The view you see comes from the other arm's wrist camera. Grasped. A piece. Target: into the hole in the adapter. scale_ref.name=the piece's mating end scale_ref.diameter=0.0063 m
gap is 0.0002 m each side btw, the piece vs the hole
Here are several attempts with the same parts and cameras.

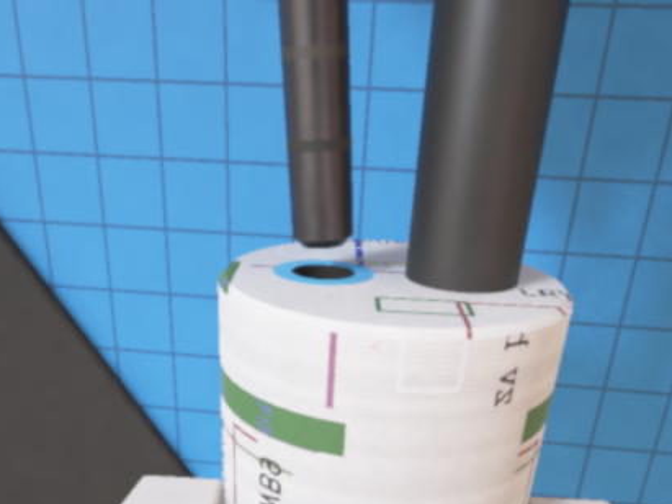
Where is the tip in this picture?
(323, 244)

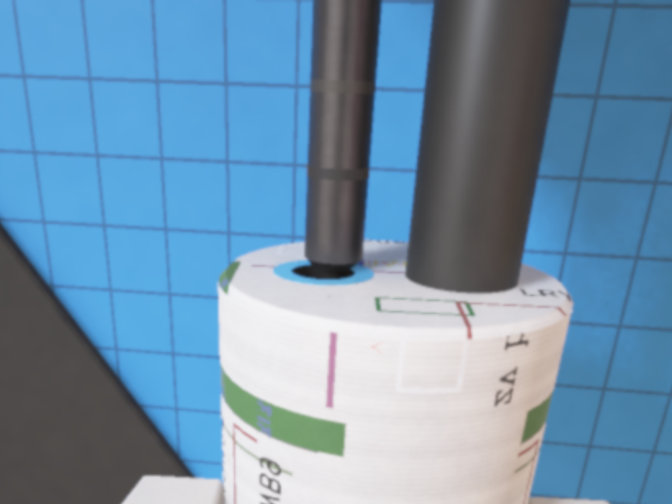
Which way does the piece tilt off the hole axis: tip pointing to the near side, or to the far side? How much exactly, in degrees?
0°
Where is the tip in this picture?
(333, 265)

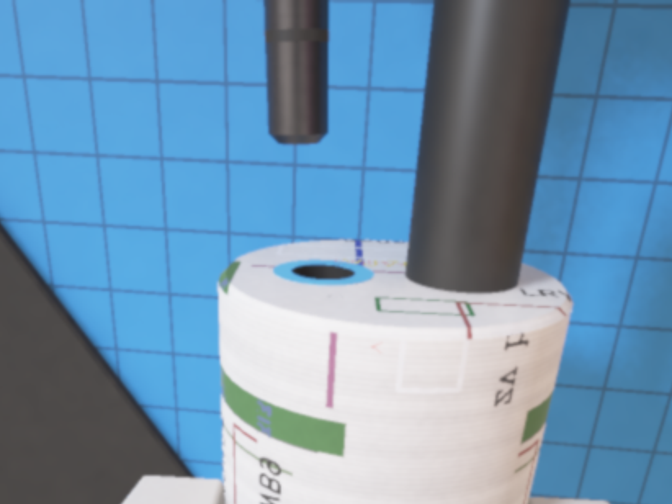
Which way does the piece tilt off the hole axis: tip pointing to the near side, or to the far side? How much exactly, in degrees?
0°
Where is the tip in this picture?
(298, 142)

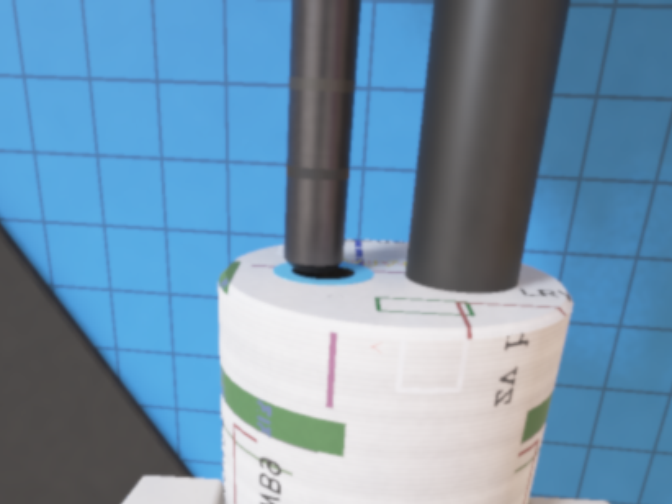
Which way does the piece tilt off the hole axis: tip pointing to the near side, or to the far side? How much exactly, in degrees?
1° to the near side
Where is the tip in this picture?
(313, 268)

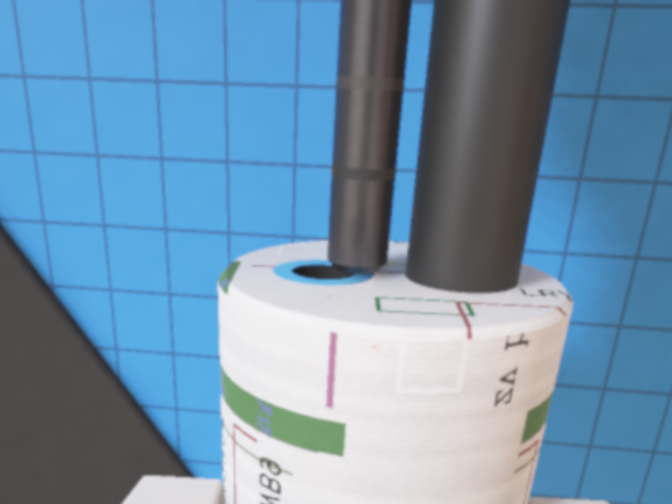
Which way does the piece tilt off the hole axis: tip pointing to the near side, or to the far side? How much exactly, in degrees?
0°
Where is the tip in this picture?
(356, 268)

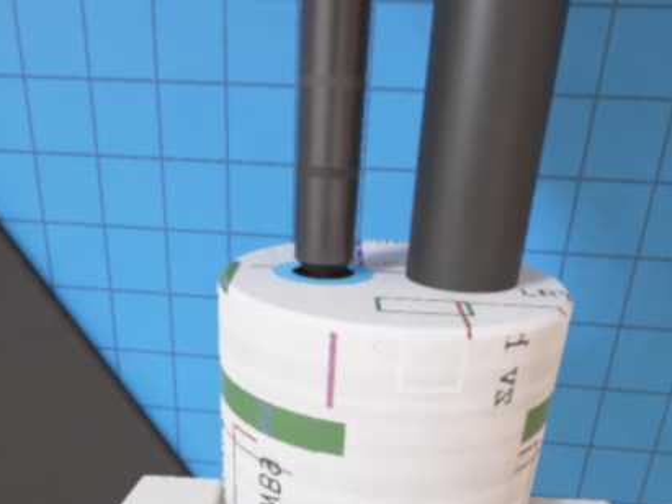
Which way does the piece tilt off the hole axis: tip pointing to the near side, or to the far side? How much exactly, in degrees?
0°
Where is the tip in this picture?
(323, 266)

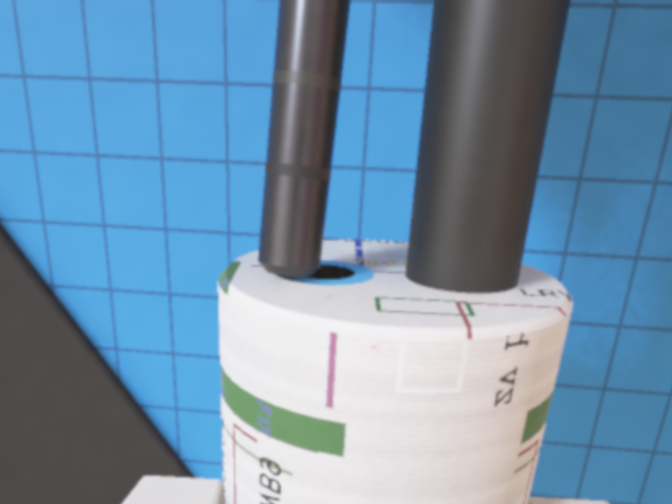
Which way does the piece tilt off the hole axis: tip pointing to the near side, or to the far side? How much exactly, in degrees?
8° to the near side
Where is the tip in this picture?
(288, 273)

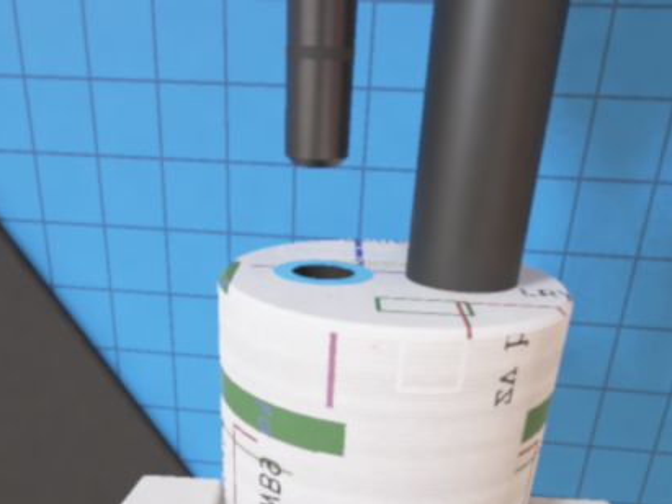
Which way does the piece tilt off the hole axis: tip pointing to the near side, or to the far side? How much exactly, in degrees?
2° to the far side
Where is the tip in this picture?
(316, 165)
